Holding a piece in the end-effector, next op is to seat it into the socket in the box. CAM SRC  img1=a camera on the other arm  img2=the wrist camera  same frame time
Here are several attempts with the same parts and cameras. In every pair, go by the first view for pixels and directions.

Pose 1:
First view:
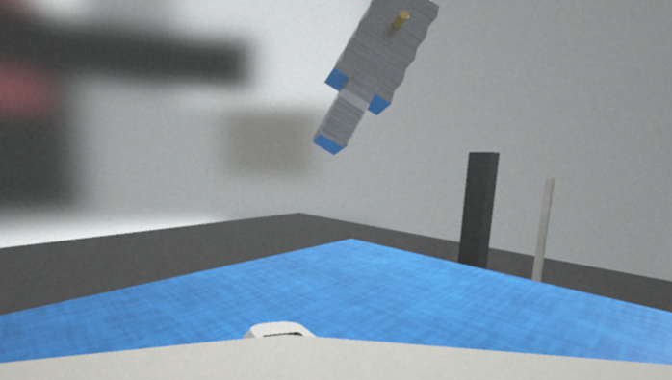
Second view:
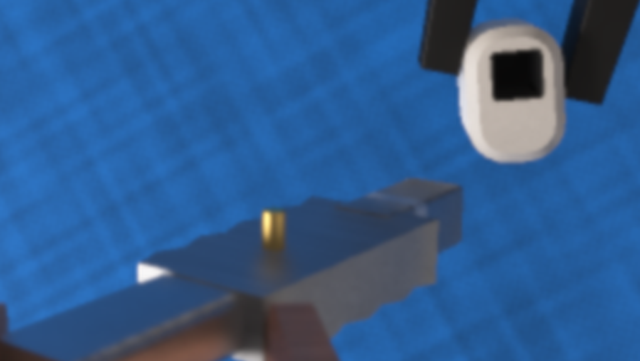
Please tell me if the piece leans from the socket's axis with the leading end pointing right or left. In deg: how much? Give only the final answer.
Left, 29 degrees

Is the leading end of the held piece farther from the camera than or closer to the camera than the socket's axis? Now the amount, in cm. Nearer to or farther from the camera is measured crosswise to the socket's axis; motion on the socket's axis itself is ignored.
Farther, 1.9 cm

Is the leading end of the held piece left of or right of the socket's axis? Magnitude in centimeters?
Right, 1.2 cm

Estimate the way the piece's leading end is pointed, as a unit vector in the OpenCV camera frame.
[-0.49, 0.86, -0.18]

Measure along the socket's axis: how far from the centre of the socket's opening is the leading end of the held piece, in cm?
5.0 cm

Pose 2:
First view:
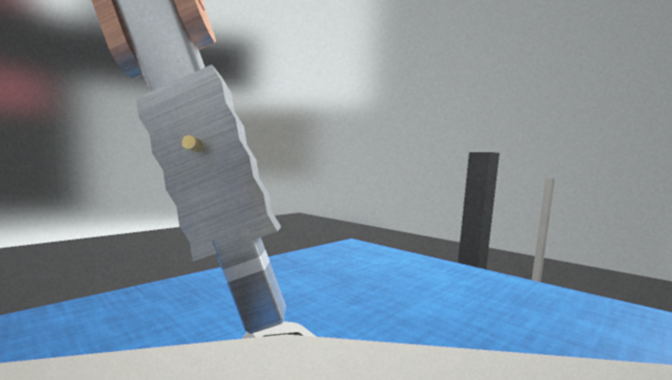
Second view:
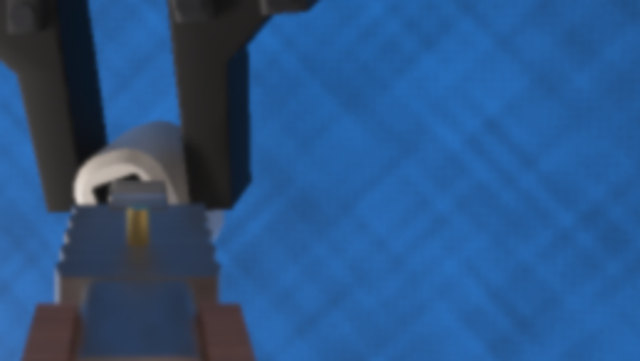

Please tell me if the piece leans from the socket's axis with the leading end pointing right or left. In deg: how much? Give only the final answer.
Right, 19 degrees

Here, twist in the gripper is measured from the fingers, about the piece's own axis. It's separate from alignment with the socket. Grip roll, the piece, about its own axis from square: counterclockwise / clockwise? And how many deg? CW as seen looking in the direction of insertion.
0 degrees

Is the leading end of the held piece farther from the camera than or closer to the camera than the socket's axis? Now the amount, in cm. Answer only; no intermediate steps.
Closer, 0.1 cm

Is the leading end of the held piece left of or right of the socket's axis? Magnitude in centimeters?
Left, 0.4 cm

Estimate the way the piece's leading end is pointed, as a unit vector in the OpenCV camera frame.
[0.35, 0.94, 0.00]

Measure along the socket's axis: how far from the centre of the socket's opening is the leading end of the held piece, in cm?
0.4 cm

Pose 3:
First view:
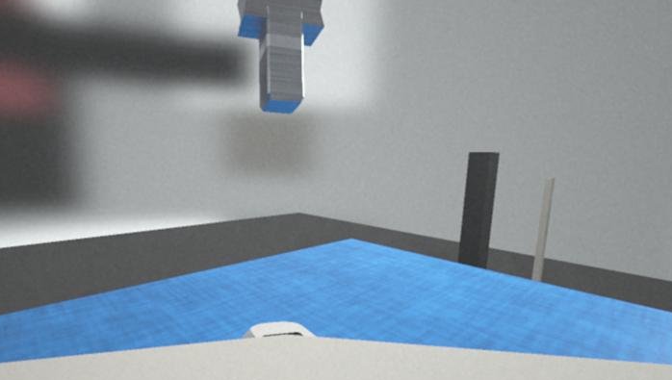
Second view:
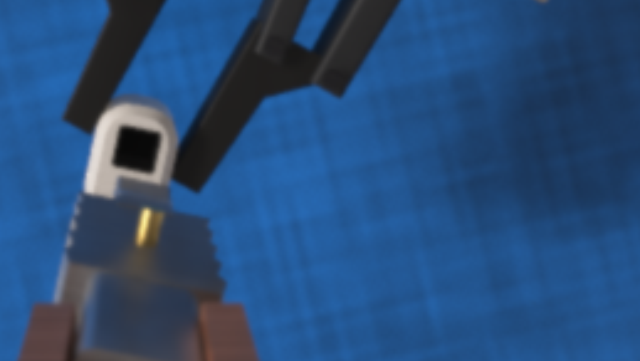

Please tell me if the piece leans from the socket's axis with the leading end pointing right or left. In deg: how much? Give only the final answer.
0 degrees

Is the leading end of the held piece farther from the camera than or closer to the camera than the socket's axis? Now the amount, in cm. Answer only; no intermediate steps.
0.0 cm

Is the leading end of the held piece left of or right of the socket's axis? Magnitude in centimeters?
0.0 cm

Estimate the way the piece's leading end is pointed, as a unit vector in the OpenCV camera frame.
[0.01, 1.00, -0.08]

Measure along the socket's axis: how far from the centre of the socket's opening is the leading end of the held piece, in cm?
5.6 cm

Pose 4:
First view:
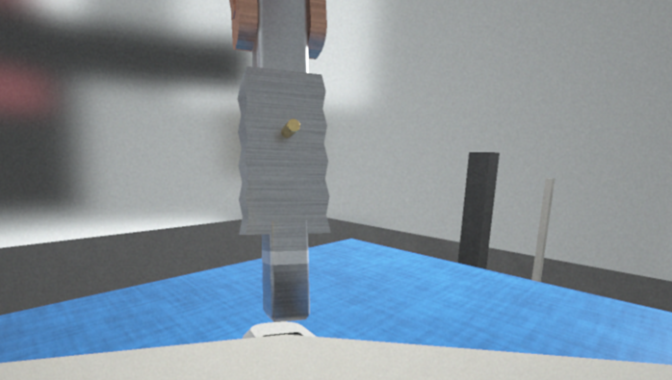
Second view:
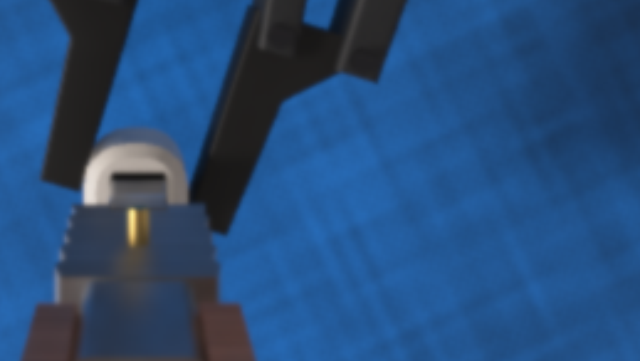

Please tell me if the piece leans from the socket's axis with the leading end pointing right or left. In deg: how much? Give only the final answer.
0 degrees

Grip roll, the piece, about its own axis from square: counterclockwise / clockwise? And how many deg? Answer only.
0 degrees

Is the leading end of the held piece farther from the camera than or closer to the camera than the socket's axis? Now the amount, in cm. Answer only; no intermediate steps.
0.0 cm

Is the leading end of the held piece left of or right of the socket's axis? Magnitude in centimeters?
0.0 cm

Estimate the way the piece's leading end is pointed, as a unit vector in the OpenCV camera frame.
[0.02, 1.00, -0.07]

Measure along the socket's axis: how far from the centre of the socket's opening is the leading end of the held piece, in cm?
0.5 cm
